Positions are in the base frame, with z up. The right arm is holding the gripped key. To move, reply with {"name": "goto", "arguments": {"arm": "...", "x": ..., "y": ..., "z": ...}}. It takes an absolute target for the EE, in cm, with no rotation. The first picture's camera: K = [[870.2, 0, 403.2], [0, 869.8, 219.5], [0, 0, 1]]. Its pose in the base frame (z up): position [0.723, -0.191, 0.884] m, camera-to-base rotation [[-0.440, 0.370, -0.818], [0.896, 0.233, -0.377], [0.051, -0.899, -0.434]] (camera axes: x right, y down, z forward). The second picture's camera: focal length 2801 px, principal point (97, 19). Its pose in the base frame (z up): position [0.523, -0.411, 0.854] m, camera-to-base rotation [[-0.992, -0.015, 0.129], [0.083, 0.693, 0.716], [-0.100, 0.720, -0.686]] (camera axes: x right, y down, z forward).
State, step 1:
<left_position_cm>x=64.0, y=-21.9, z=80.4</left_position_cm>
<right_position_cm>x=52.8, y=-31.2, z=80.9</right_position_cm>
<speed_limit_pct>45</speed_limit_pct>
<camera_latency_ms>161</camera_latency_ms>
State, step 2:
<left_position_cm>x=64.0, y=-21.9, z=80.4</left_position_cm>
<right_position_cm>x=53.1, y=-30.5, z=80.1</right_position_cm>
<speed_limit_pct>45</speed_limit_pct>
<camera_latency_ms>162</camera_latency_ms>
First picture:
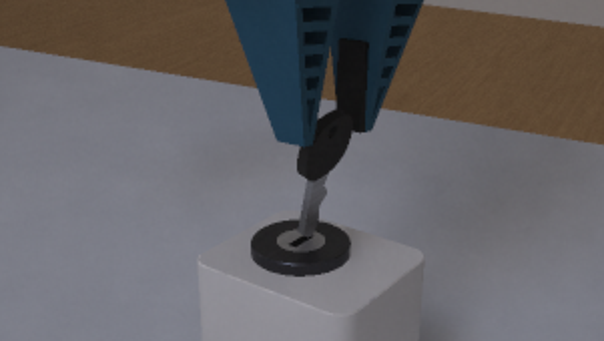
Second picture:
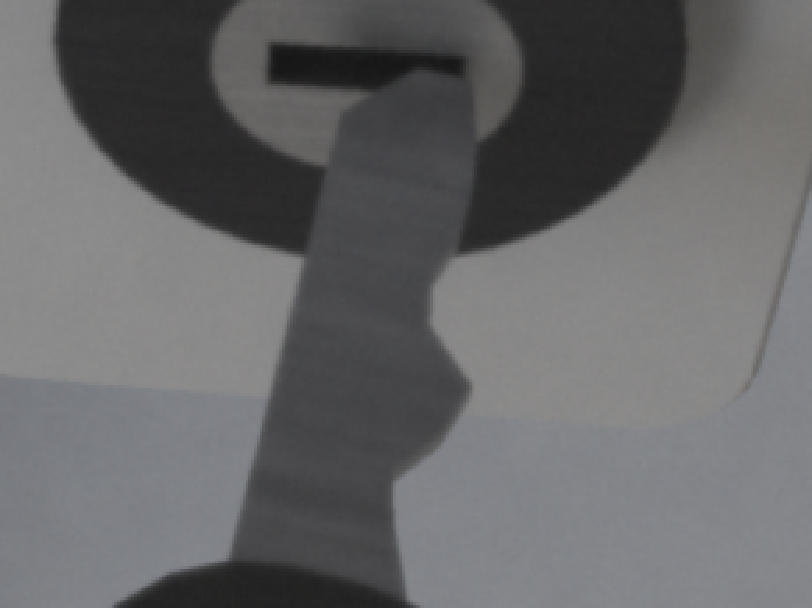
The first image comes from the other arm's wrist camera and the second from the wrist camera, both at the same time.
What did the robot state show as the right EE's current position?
x=53.1, y=-30.5, z=80.1

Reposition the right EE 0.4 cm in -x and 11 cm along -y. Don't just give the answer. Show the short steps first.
Now at x=53.1, y=-30.5, z=80.1
Move by x=-0.4, y=-11.0, z=0.0
x: 53.1 - 0.4 = 52.7
y: -30.5 - 11.0 = -41.5
z: 80.1 + 0.0 = 80.1
Answer: {"name": "goto", "arguments": {"arm": "right", "x": 52.7, "y": -41.5, "z": 80.1}}

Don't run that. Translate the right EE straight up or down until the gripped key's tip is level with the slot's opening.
{"name": "goto", "arguments": {"arm": "right", "x": 53.1, "y": -30.5, "z": 80.0}}

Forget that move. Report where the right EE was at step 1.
x=52.8, y=-31.2, z=80.9
